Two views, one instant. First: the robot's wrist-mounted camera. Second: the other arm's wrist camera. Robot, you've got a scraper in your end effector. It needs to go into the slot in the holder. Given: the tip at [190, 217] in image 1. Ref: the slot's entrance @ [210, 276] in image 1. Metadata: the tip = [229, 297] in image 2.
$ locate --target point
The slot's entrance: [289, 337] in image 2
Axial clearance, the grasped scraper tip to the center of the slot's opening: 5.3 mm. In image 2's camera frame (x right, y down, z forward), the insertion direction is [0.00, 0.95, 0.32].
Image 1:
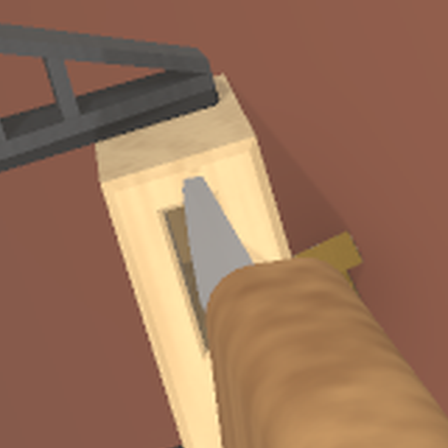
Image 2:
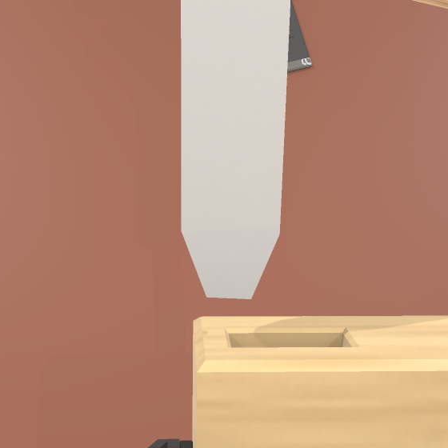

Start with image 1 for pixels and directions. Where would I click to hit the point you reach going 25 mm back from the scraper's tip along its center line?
[228, 291]
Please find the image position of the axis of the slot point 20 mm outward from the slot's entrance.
[230, 342]
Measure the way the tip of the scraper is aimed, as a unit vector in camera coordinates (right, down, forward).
[-0.04, -0.21, 0.98]
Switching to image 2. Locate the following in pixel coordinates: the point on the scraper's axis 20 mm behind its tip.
[232, 124]
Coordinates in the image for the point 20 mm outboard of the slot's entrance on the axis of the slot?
[299, 173]
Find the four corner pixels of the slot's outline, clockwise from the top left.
[228, 329], [342, 328], [354, 345], [231, 345]
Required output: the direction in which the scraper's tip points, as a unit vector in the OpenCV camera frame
[0.00, 0.96, 0.28]
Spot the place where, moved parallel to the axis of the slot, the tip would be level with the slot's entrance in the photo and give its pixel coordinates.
[227, 337]
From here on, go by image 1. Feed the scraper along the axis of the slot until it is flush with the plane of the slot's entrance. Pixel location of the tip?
[186, 203]
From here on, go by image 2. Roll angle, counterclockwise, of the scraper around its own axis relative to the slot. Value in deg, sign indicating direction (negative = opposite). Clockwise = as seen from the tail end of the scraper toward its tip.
-9
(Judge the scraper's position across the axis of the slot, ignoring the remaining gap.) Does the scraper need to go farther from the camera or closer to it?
Farther from the camera, by 1 mm.
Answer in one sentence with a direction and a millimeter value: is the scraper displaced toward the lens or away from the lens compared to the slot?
It is displaced 1 mm toward the lens.
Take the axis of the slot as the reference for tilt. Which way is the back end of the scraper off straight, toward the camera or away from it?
Away from the camera, by 3°.
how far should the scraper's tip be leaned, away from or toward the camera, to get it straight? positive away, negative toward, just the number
+3°
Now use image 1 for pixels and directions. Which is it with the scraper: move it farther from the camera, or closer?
Move it farther from the camera, 8 mm.
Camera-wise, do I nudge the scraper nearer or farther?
farther
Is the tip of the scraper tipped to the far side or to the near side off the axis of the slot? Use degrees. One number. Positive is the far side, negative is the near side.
0
